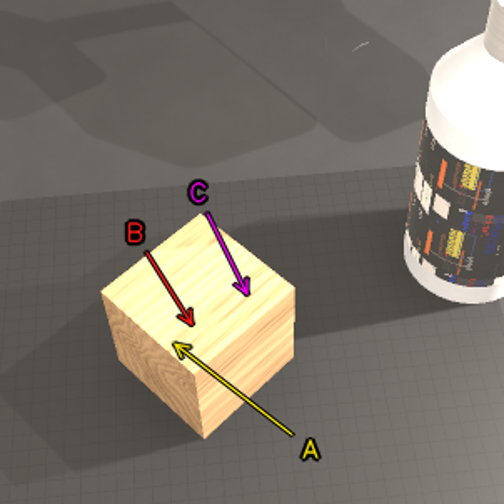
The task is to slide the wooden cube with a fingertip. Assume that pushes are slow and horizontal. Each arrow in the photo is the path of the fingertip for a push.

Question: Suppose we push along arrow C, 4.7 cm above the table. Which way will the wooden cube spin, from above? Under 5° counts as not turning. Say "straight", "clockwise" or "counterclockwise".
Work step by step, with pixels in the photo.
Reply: The push goes from (207, 213) to (246, 293).
In the photo, it goes mostly down.
The center of mass is at (202, 325). Projected to the push's height, it's at (199, 306).
The push's line passes right of the center of mass.
Pushing down, right of the center of mass, turns it clockwise.
Answer: clockwise
